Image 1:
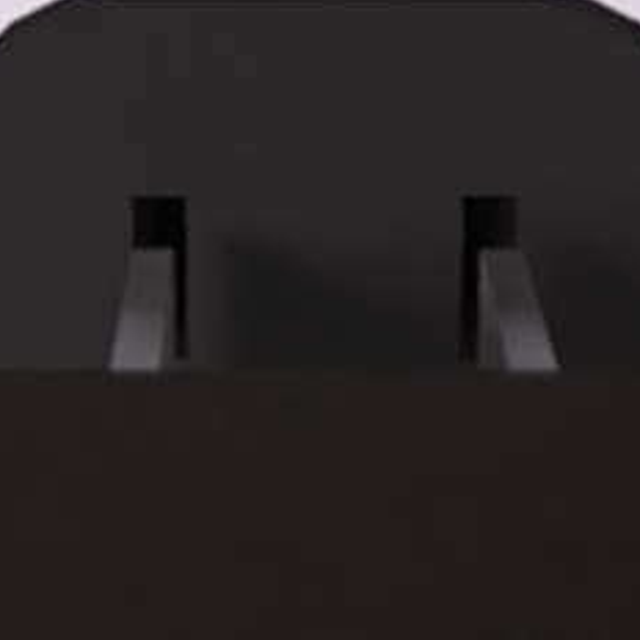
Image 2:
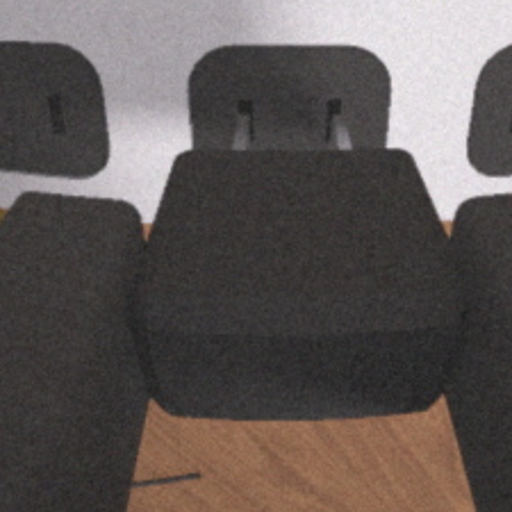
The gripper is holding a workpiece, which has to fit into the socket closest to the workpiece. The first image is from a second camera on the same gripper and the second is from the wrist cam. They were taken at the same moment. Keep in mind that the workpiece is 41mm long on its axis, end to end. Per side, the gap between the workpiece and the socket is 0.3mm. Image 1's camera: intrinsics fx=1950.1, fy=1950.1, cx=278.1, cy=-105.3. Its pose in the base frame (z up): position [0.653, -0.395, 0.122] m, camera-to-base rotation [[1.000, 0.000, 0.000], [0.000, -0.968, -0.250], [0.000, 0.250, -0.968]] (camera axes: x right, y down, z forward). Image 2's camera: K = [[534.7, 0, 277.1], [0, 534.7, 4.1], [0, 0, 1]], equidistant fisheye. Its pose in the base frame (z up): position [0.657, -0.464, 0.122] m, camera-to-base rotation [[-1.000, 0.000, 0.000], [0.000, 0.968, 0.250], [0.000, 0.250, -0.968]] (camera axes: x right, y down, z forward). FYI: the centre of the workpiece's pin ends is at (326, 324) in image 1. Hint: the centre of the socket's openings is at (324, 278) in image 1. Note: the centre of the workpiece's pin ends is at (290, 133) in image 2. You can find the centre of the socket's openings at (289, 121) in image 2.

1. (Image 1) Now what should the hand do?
It's lined up and straight, so guide it straight in.
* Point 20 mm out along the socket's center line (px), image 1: (339, 583)
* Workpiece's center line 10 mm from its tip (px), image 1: (333, 469)
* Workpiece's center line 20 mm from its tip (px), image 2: (294, 222)
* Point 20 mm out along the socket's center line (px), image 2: (293, 201)
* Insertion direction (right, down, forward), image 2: [0.00, -0.25, 0.97]
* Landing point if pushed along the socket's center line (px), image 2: (289, 121)
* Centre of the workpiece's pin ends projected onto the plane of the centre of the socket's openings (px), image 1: (324, 278)
